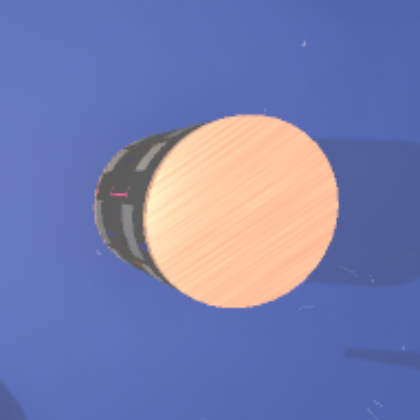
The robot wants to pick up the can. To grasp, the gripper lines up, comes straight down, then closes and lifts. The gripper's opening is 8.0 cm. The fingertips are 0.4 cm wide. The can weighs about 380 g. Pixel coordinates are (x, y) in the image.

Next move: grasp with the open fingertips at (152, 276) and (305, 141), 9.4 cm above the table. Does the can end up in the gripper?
Yes.
